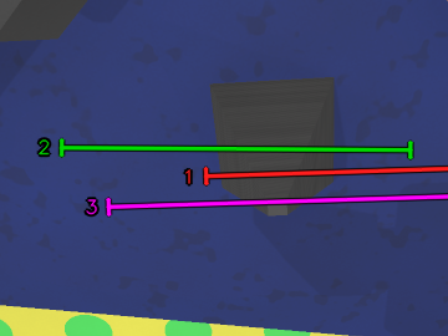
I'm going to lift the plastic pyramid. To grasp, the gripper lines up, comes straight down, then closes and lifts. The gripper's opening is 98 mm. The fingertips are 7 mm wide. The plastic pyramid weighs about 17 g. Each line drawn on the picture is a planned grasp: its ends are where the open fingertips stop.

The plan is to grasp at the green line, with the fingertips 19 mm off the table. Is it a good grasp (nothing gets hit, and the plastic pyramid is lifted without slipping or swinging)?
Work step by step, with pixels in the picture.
Open fingertips: [61, 147] and [410, 150]
Way in: clear.
The fingers overlap it by 17 mm from their tips.
Width at the pads: 20 mm
Once gripped, the pads press on it about 25° from head-on.
Weight: about 17 g
Center of mass: [275, 154], 7 mm horizontally from the middle of where it's gripped
The pads can hold that.
Answer: Yes
